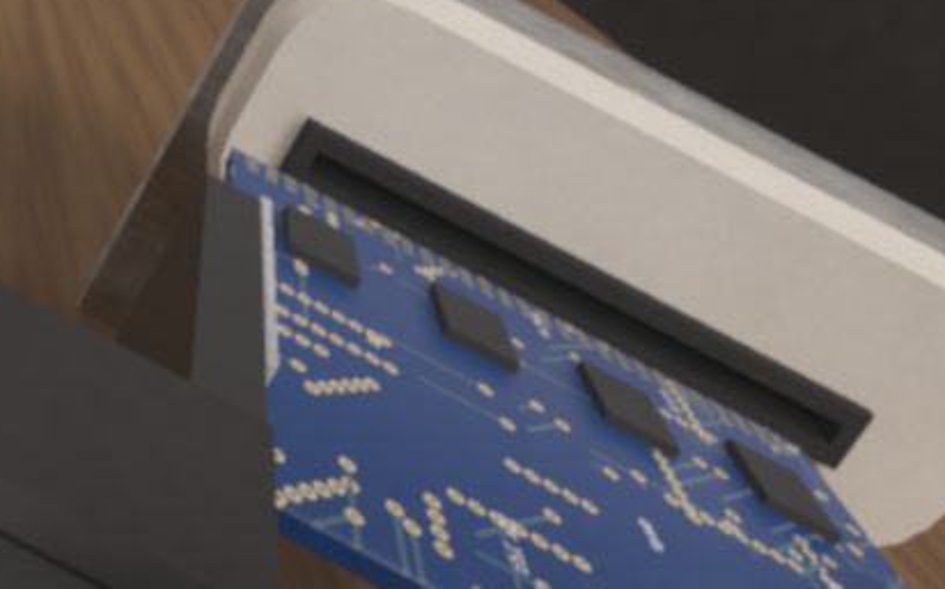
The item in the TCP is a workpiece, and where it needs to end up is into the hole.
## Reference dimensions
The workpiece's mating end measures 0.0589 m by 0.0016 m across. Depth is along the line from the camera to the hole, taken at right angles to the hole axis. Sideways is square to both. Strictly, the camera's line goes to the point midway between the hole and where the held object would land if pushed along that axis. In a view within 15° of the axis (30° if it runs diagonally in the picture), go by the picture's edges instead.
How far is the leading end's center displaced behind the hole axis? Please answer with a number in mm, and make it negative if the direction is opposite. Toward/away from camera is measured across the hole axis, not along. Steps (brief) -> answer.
Leading end at [509, 302], hole at [574, 298]
Gap along the axis ≈ 10.1 mm
Pushed straight in, it lands at [488, 252]
Its miss has a component of 74.6 px toward the viewer
Scale that way ≈ 9.34 px/mm
Offset = 74.6 / 9.34 = 8.0 mm
So: -8.0

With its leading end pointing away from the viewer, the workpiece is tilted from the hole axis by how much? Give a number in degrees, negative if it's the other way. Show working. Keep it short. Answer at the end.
If it were straight, the workpiece would be seen about 30° from end-on
It's seen about 28° from end-on
Its back end leans 30 - 28 = 2° toward the viewer, so its leading end points away from the viewer
So: 2

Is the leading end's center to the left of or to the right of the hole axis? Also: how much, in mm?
Left, 5.7 mm
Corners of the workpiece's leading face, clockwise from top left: [241, 150], [789, 440], [779, 454], [233, 165]
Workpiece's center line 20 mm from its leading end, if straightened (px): [564, 432]
